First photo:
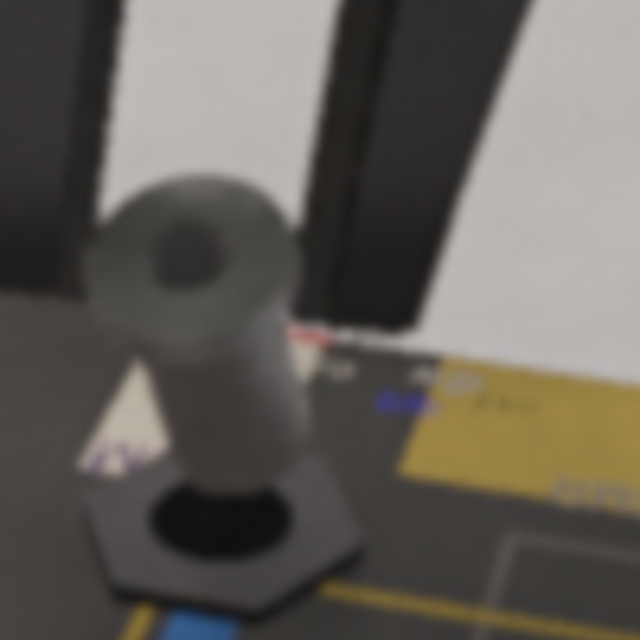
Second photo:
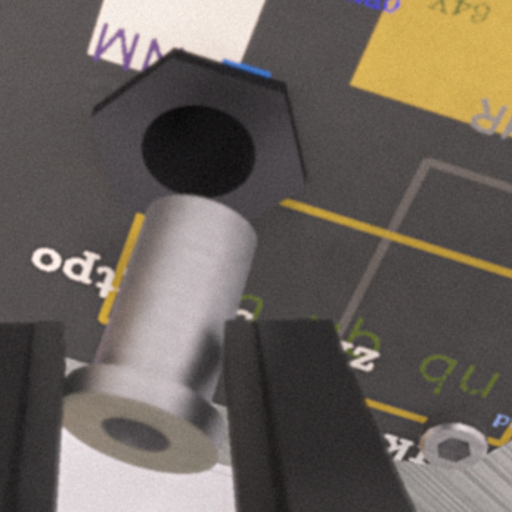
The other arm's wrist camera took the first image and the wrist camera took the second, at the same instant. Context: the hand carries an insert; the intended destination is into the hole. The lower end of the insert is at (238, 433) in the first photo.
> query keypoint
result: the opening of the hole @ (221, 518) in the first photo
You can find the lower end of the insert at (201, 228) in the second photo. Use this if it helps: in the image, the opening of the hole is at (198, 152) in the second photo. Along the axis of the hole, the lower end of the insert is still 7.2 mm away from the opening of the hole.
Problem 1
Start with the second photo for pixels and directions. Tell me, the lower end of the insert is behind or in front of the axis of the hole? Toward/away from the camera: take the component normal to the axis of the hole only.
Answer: behind
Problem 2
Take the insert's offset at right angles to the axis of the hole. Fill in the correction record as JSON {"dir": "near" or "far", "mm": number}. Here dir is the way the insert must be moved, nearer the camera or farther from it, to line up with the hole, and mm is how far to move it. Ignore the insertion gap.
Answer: {"dir": "near", "mm": 1.3}
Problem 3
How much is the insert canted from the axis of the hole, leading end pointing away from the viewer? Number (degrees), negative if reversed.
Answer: -20
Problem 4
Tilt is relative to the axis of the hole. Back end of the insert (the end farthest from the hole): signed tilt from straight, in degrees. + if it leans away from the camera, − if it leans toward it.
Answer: 20°
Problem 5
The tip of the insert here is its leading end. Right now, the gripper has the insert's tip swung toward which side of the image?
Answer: Right
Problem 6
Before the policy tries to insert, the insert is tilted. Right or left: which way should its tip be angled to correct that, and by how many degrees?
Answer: Left, 7 degrees
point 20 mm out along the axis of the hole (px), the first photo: (218, 225)
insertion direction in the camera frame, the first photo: [-0.01, 0.82, 0.58]
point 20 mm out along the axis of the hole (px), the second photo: (164, 337)
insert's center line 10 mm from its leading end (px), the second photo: (162, 351)
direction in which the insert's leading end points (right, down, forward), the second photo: [0.29, -0.77, 0.57]
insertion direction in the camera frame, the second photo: [0.14, -0.55, 0.82]
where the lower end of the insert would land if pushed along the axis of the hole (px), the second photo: (211, 169)
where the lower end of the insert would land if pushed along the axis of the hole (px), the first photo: (239, 533)
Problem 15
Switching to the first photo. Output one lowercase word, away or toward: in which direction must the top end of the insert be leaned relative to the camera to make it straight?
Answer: away
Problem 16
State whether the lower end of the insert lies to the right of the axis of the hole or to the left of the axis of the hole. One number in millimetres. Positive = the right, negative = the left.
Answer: 1.0
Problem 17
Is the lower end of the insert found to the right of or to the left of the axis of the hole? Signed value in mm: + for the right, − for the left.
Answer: 1.0
